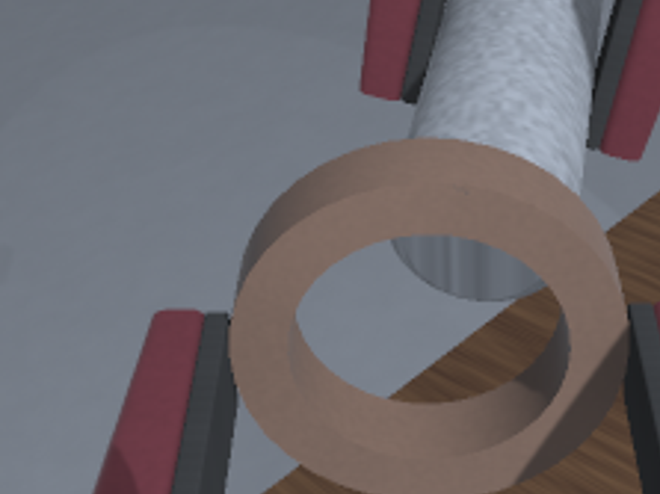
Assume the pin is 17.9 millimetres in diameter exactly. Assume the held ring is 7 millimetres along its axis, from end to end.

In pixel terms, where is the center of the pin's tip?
(476, 242)
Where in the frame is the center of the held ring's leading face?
(427, 299)
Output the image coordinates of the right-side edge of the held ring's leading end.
(613, 324)
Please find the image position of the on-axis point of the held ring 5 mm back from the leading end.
(428, 334)
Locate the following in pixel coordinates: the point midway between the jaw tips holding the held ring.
(429, 351)
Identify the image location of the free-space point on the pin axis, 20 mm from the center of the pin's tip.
(445, 396)
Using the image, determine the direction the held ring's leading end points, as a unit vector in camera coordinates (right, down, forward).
[0.01, -0.47, 0.88]
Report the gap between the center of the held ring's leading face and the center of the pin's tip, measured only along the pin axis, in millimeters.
8 mm
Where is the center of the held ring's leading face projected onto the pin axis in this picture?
(465, 298)
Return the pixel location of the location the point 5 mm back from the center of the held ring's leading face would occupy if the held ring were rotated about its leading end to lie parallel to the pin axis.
(418, 337)
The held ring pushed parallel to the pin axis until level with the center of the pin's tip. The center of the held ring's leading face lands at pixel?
(440, 244)
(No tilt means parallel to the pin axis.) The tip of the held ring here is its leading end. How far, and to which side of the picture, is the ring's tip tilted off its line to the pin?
9° to the left
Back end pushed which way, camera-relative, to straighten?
Away from the camera.
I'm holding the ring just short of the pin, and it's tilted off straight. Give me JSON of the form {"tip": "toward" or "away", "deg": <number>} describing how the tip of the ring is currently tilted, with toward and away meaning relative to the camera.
{"tip": "away", "deg": 6}
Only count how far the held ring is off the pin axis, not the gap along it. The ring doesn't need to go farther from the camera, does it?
No, it doesn't.
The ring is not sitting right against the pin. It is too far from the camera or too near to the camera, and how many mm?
Too far from the camera, by 1 mm.
